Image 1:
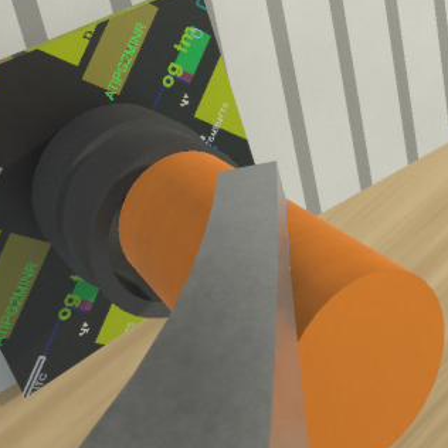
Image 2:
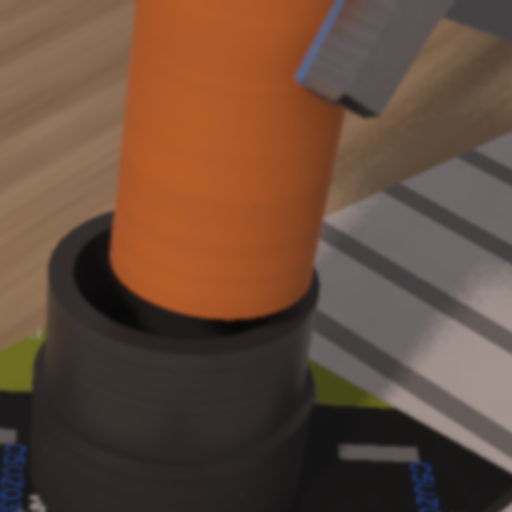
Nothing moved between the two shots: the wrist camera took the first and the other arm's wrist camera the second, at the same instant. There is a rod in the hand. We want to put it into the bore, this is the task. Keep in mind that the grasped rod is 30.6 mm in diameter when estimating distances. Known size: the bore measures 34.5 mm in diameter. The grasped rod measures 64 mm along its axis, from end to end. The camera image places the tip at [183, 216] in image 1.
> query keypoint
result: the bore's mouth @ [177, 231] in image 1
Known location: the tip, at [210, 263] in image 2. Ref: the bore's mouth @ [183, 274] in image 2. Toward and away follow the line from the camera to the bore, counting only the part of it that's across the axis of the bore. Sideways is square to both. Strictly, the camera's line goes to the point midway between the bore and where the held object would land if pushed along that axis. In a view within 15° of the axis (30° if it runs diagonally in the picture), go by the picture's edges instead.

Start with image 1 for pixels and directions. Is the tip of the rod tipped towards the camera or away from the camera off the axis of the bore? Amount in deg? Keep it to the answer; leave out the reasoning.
Away, 1°
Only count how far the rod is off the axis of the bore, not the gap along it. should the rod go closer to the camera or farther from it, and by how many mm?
farther from the camera, 4.6 mm
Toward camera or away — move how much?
4.6 mm away from the camera.
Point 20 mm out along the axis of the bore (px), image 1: [220, 263]
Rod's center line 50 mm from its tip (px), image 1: [311, 322]
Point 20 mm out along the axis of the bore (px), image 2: [195, 158]
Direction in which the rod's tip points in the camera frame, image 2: [-0.06, 0.72, 0.69]
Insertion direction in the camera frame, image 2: [-0.03, 0.70, 0.71]
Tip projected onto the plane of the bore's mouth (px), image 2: [207, 292]
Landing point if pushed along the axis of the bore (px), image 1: [173, 209]
